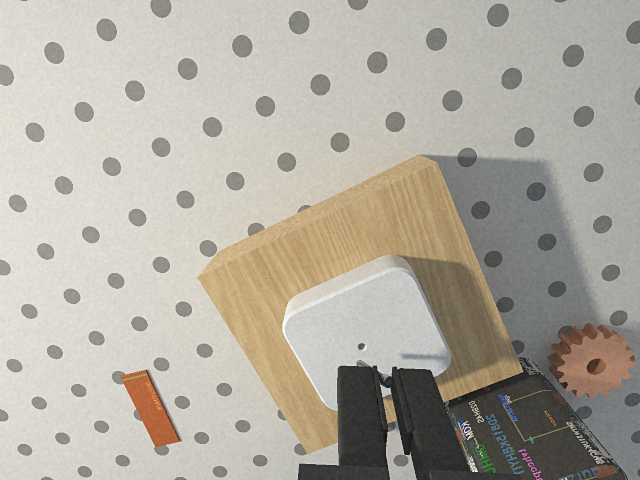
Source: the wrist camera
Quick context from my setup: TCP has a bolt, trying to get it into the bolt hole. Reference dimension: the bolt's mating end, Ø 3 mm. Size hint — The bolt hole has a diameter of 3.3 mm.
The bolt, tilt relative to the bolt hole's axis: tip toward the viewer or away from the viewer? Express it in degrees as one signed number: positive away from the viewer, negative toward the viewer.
11.1

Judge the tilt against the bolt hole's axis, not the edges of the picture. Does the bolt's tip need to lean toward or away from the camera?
It needs to lean toward the camera.

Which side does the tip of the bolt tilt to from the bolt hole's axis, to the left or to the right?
left

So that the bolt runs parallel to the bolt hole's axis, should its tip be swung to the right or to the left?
right

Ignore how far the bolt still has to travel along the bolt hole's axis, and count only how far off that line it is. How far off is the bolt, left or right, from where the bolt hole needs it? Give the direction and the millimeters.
2.1 mm left

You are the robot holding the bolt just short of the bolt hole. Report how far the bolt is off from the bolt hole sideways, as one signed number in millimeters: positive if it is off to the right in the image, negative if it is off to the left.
-2.1 mm
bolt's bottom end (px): (359, 363)
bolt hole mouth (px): (362, 347)
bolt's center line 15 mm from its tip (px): (378, 375)
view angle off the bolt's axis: 34.5 degrees
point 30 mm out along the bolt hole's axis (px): (367, 390)
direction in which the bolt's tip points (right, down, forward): [-0.40, -0.04, 0.91]
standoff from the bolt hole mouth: 11.0 mm
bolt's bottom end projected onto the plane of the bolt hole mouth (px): (357, 348)
